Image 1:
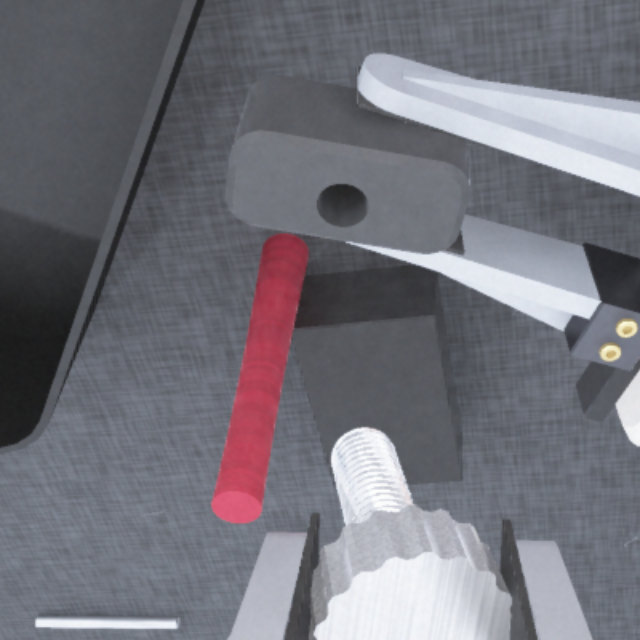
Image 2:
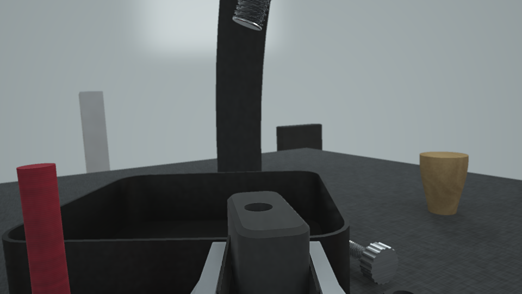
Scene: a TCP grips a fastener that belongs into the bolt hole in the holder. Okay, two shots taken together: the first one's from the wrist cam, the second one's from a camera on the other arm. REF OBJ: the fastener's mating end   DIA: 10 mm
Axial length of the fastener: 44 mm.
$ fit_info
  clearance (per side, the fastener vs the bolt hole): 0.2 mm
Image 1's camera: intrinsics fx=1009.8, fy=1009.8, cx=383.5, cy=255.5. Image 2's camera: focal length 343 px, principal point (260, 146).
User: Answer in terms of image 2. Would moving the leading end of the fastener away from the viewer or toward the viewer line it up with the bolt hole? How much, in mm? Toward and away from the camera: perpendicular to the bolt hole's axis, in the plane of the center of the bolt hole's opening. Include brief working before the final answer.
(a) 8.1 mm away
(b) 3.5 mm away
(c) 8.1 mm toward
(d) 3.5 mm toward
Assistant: Image 2: tip at (246, 24), bolt hole at (258, 207)
Image 1: tip at (362, 454), bolt hole at (342, 205)
Let g be the gap along the axis, d the offset away from image 2's camera, and s the offset to the right in image 2
s ≈ -2.6 mm
In image 2 it looks 56.4 mm out along the axis: 0.96 g + 0.29 d = 56.4
In image 1 it looks 7.4 mm across the axis (right is positive): -0.98 d + 0.22 s = 7.4
Solving: g = 61.2 mm, d = -8.1 mm
So: a
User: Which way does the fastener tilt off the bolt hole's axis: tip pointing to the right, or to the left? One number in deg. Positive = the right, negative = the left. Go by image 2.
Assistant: -21
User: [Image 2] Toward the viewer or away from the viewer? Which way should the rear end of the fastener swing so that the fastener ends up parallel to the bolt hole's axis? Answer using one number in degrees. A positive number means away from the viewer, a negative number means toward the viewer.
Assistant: 5
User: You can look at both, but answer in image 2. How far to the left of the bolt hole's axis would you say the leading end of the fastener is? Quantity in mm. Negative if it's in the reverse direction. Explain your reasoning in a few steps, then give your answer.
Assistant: Tip at (246, 24), bolt hole at (258, 207)
Gap along the axis ≈ 61.4 mm
Pushed straight in, it lands at (251, 214)
Its miss has a component of 7.4 px to the left
Scale that way ≈ 2.87 px/mm
Offset = 7.4 / 2.87 = 2.6 mm
So: 2.6
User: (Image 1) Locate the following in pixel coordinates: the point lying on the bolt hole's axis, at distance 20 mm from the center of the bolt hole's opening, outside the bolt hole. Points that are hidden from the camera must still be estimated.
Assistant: (335, 265)
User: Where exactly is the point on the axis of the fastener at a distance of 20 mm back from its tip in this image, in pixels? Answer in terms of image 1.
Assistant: (383, 527)
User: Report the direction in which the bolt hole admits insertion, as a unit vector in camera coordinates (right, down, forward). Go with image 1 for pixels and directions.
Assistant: [0.03, -0.59, 0.80]
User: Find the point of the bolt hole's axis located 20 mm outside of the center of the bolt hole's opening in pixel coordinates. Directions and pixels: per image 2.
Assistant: (257, 151)
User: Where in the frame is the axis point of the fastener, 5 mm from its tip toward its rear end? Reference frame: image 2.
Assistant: (252, 9)
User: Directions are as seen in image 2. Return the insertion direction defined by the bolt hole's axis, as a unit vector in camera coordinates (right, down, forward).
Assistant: [0.02, 0.99, 0.12]
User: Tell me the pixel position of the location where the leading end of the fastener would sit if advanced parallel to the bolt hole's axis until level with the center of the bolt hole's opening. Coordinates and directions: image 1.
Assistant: (376, 227)
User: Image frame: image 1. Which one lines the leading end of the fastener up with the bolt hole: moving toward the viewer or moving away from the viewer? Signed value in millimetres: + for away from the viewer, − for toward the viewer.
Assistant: -4.5
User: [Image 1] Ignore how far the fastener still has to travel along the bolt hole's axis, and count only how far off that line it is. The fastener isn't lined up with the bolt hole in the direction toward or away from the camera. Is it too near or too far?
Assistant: Too far
